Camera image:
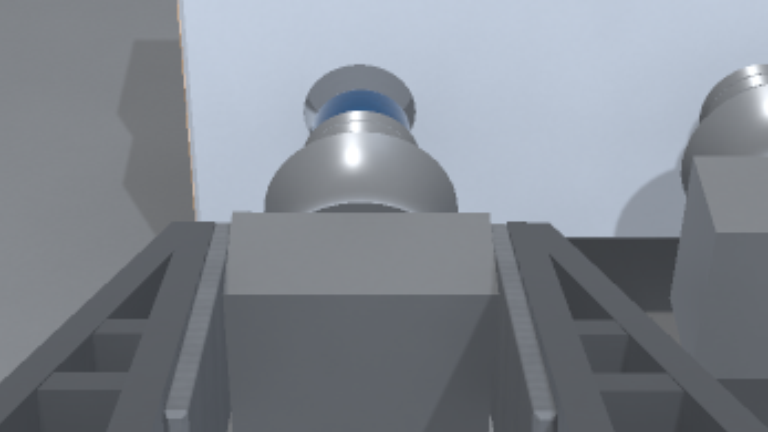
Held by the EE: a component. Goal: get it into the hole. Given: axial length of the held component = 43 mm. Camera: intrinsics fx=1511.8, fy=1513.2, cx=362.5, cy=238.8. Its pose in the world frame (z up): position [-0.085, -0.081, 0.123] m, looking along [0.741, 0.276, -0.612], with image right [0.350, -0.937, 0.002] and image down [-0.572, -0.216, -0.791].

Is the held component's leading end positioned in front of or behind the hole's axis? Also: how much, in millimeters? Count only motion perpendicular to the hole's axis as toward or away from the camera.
2.2 mm behind

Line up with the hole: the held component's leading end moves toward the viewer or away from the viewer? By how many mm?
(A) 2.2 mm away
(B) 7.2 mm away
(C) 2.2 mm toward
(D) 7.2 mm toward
C

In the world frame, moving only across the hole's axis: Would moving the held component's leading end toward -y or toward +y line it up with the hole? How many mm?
0.2 mm +y

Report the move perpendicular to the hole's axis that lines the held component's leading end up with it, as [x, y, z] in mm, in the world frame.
[-0.1, 0.2, 2.2]

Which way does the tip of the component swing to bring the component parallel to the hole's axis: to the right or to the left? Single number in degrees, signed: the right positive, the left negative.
0
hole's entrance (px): (359,112)
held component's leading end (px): (361,129)
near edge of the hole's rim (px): (359,64)
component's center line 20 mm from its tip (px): (360,230)
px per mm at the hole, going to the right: 8.4
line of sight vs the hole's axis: 33°
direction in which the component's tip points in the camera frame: [0.00, -0.61, 0.79]
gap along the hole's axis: 0.1 mm
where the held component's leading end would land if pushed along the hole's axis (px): (361,128)
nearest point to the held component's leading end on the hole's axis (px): (359,113)
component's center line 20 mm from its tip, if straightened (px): (360,230)
